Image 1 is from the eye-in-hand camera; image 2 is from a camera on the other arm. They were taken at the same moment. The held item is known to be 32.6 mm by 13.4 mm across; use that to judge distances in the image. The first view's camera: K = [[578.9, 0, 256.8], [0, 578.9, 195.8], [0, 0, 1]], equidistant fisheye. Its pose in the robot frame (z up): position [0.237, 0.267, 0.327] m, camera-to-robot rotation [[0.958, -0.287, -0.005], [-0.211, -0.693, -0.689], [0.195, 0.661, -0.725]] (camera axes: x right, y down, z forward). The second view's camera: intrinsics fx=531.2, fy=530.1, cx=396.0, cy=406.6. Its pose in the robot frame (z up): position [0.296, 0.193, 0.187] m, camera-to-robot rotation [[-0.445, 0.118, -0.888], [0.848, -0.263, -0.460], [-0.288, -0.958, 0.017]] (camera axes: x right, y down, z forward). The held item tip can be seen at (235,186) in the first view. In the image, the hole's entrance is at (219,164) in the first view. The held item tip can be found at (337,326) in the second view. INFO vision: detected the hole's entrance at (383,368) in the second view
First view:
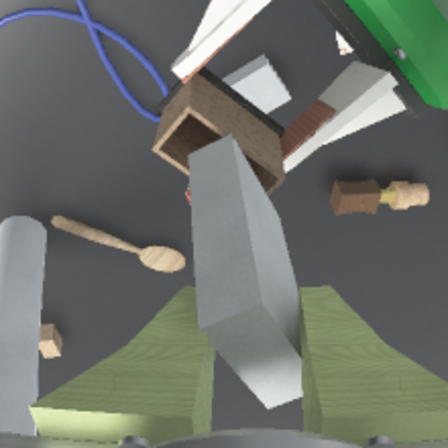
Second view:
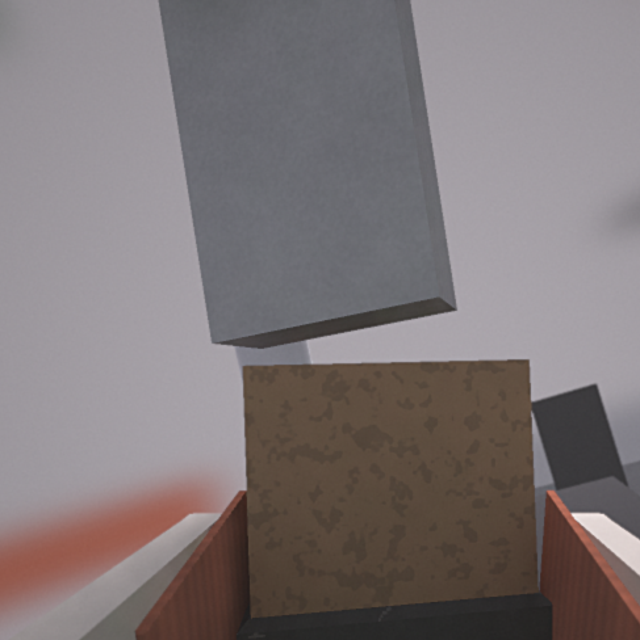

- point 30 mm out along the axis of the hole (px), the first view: (217,219)
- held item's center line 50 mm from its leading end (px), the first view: (256,312)
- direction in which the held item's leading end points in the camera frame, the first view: [-0.12, -0.57, 0.81]
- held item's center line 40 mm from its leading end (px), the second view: (295,48)
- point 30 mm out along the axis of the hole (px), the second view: (375,161)
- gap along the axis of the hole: 6 mm
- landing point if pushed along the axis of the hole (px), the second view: (339,369)
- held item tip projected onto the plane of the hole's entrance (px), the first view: (235,176)
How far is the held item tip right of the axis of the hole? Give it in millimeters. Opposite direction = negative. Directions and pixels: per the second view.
-6
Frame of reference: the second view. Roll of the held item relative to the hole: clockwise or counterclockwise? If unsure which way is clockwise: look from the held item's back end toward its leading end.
clockwise
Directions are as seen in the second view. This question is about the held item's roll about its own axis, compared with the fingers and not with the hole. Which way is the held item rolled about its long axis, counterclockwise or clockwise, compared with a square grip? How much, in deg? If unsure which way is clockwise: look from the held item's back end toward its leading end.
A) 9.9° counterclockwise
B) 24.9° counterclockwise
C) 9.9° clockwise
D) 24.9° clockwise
B
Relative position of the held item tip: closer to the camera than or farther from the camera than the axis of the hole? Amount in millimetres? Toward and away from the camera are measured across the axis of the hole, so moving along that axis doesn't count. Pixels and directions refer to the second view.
0 mm
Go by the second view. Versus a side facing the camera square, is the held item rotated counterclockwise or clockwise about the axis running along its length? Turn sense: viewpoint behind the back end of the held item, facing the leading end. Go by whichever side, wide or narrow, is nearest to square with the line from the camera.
clockwise
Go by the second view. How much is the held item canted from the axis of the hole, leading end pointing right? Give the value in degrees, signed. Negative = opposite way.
+6.6
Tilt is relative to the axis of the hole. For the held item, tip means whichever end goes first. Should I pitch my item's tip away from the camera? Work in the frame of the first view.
Yes.
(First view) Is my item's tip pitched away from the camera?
No.
